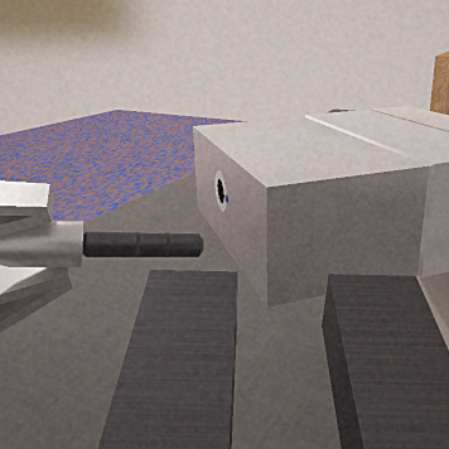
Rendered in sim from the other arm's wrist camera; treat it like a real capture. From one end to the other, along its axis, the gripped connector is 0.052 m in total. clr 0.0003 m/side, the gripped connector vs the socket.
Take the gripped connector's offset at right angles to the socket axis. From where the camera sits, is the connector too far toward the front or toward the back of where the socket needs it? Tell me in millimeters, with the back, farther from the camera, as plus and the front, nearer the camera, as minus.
-3 mm

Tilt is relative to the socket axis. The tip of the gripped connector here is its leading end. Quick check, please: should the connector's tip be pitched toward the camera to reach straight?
Yes

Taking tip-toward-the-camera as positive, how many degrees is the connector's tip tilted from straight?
-4 degrees

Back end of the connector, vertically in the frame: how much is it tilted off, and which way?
10°, up

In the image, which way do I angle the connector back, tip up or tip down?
Tip up

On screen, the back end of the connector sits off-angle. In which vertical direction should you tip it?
Down

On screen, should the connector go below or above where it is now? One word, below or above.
above

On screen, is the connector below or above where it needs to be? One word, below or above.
below
